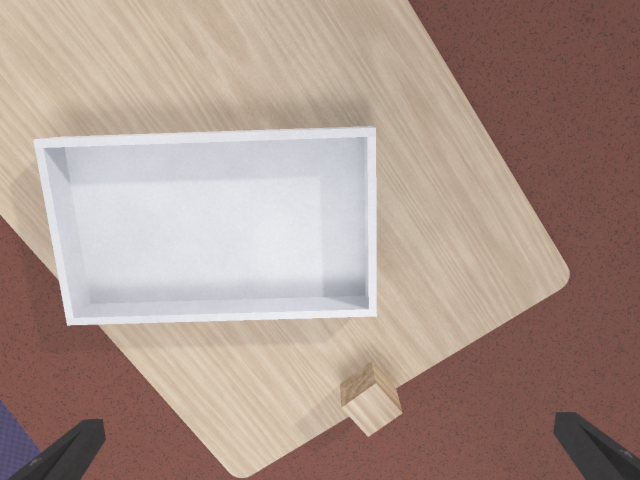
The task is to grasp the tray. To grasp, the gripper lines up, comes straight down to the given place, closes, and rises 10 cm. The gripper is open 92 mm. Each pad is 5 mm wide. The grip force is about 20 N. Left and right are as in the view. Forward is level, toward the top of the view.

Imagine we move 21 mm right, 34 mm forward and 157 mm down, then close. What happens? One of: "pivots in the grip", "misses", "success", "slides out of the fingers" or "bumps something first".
success
